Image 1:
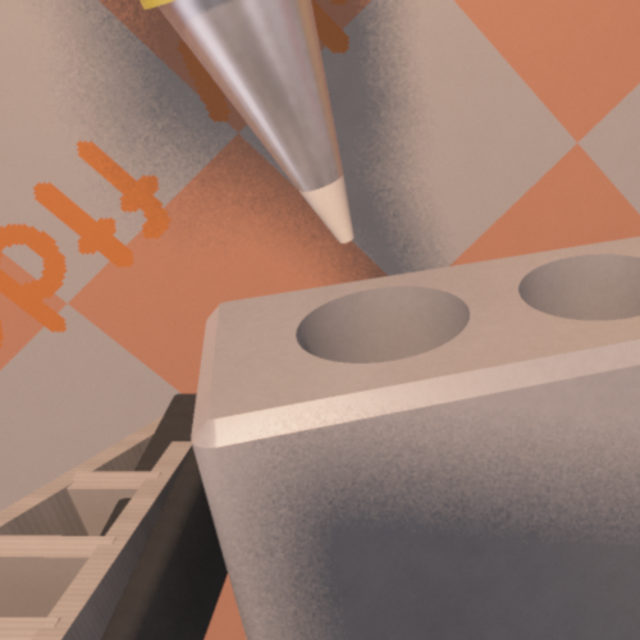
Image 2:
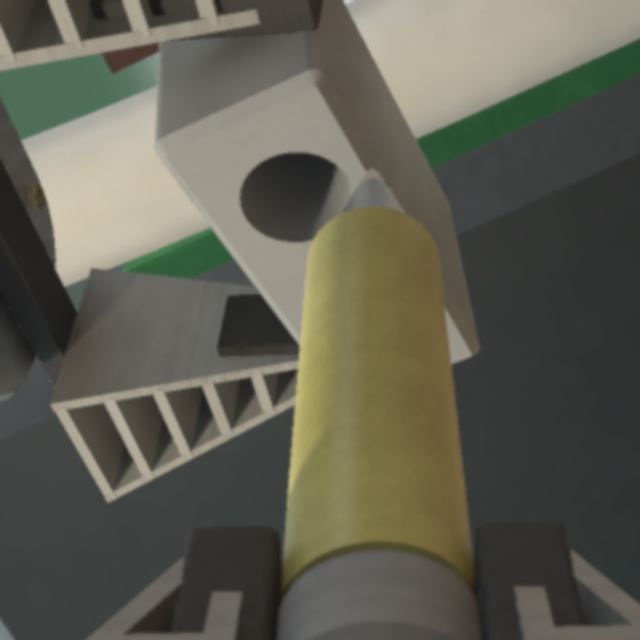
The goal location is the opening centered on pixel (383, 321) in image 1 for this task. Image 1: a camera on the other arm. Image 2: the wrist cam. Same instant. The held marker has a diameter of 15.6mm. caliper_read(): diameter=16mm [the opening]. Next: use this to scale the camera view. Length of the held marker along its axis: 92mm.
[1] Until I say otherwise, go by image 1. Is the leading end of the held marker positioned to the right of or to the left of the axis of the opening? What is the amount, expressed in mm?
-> left, 2.3 mm

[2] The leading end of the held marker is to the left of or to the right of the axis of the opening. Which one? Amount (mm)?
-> left, 2.3 mm

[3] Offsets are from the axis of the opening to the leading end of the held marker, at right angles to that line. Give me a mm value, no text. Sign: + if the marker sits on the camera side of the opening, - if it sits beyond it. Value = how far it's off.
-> -12.1

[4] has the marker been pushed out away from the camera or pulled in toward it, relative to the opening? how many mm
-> pushed out away from the camera, 12.1 mm

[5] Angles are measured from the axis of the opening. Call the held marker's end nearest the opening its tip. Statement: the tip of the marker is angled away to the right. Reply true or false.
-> true

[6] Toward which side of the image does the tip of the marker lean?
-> Right

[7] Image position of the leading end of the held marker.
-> (346,239)

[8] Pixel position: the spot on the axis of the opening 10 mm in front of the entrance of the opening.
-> (368,219)

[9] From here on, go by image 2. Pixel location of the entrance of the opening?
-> (296,198)

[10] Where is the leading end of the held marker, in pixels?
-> (372,174)

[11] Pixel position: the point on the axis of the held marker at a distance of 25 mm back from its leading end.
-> (373,262)

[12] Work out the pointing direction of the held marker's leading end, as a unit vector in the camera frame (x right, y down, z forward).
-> [-0.02, -0.60, 0.80]

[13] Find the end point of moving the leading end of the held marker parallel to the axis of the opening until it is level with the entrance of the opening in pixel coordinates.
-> (369,156)

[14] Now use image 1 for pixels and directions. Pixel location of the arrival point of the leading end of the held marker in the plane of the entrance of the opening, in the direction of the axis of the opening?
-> (352,276)

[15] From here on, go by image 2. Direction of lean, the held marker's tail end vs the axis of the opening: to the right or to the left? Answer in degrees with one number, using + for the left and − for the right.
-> 4

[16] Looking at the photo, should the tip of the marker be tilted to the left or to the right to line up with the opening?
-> To the left.

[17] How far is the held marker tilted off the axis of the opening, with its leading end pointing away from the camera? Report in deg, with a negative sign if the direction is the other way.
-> 14

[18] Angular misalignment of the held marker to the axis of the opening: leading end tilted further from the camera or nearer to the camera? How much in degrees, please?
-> further, 14 deg
